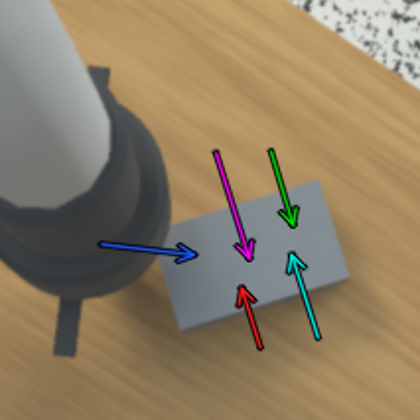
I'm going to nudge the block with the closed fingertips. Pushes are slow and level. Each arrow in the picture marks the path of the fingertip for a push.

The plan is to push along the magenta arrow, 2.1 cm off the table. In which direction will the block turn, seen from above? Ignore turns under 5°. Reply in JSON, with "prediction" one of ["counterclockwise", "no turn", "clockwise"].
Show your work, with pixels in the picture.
The push goes from [215, 152] to [249, 258].
In the picture, it goes mostly down.
The center of mass is at [248, 258].
The push's line passes through the center of mass.
Pushing down, through the center of mass, slides it with almost no turn.
Answer: {"prediction": "no turn"}
